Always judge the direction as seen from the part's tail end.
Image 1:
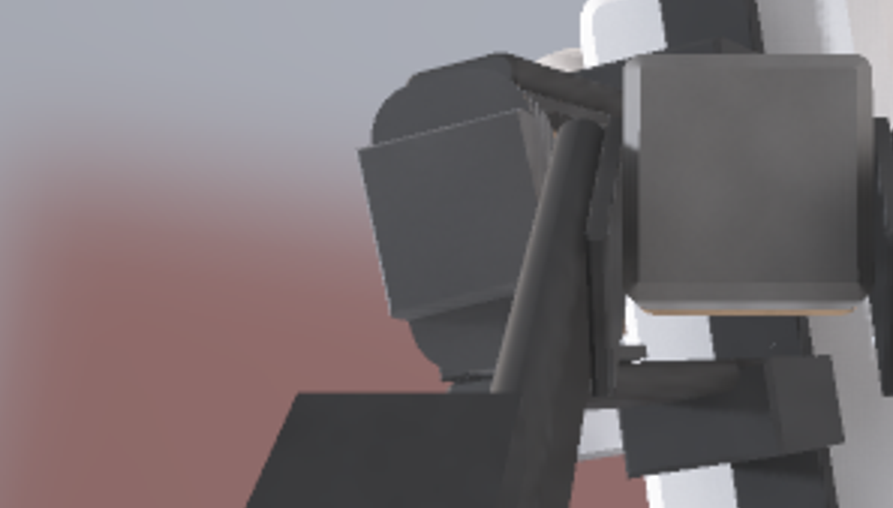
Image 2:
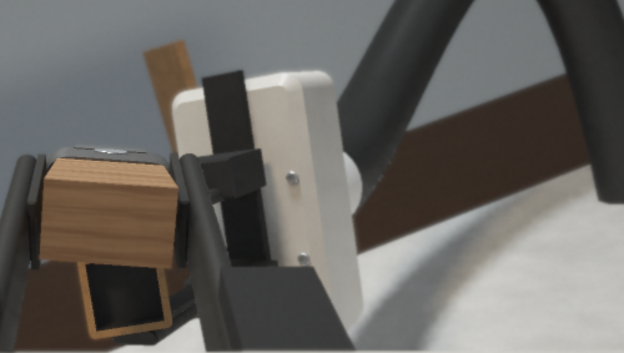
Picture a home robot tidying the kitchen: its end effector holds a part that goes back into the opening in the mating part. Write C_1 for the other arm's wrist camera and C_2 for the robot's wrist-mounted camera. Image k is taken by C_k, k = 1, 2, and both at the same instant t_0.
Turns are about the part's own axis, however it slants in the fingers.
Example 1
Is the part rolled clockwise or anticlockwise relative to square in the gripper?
Clockwise
